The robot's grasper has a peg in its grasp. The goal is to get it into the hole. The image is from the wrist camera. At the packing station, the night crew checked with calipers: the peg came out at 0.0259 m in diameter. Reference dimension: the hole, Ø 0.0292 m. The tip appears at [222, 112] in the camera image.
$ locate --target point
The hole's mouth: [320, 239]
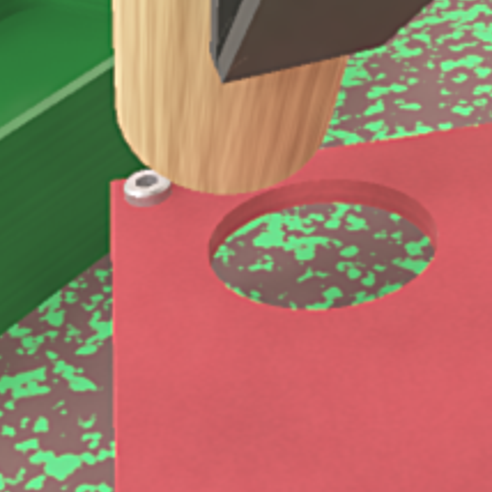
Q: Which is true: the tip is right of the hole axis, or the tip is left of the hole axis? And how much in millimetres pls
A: 11.3 mm left

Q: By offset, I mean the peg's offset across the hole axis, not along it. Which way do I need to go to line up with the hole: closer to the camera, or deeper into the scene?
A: Closer to the camera.

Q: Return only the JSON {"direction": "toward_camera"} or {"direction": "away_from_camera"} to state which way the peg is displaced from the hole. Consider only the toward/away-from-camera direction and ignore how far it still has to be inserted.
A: {"direction": "away_from_camera"}

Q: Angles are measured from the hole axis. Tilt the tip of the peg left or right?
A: Right

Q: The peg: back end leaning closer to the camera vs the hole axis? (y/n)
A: yes

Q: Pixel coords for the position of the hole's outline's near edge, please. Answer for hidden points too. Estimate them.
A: [327, 309]

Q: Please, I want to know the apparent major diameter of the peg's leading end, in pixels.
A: 179

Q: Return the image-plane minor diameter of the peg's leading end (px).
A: 149

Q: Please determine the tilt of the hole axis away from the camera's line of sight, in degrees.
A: 57

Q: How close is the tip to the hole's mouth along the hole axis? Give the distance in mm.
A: 15.7 mm

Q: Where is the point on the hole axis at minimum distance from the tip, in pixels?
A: [319, 122]

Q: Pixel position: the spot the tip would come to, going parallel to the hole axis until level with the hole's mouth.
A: [232, 226]
